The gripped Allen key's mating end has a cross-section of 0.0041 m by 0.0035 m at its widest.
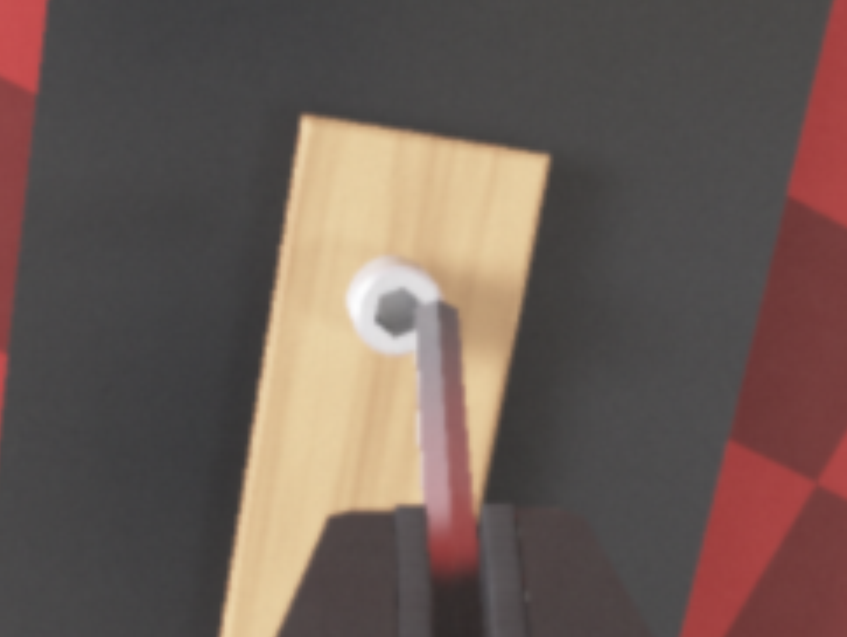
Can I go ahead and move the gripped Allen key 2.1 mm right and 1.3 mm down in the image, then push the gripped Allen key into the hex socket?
Not yet. That move goes the wrong way. Tilt the gripped Allen key's tail end 4 degrees right and 24 degrees up in the image, pivoting on its leading end. Turn it 11 degrees clockwise, as seen from its tail end. Move the gripped Allen key 2.1 mm left and 1.3 mm down in the image. Then push it straight in.
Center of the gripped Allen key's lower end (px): (436, 317)
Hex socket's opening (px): (399, 312)
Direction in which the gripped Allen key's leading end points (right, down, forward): [0.00, -0.65, 0.76]
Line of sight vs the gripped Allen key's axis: 36 degrees
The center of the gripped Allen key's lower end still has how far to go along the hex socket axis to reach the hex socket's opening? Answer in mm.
Hard to tell from nearly end-on: probably 0 to 14 mm. A look from the side would help.
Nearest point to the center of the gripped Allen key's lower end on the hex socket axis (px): (410, 333)
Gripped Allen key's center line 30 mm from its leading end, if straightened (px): (496, 415)
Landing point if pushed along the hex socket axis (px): (423, 297)
